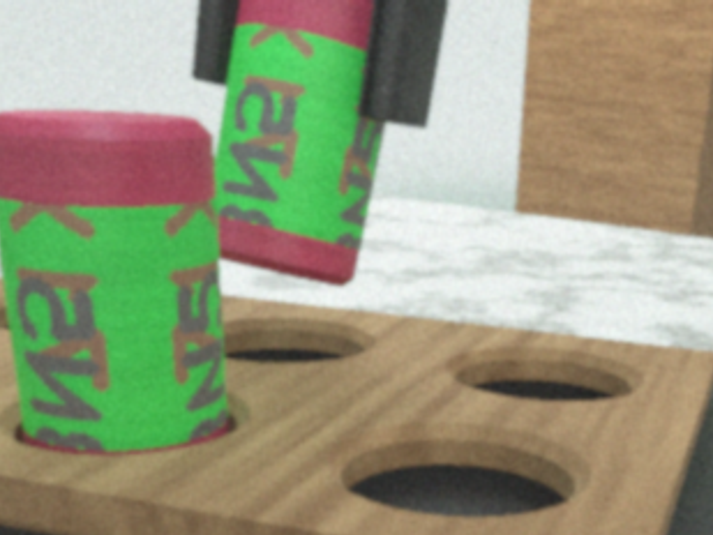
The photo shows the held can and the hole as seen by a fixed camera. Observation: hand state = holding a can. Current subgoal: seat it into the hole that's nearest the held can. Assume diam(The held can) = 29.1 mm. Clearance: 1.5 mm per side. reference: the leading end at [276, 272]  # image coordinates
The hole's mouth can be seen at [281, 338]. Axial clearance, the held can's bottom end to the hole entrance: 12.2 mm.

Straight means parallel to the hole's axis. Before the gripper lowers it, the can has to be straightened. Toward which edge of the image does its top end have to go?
Left

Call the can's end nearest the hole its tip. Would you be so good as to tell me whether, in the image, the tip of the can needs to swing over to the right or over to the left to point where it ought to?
It needs to swing 12° over to the right.

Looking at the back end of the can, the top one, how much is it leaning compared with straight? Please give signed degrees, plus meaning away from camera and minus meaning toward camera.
+10°

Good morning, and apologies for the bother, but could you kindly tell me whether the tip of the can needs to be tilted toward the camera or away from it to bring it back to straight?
Away

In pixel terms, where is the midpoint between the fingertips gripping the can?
[309, 104]

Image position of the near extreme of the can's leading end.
[279, 273]

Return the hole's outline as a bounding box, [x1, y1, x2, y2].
[197, 319, 365, 360]

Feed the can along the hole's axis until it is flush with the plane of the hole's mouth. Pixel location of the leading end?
[278, 336]

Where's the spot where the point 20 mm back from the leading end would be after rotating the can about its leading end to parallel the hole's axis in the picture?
[274, 160]

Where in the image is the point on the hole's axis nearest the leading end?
[280, 274]
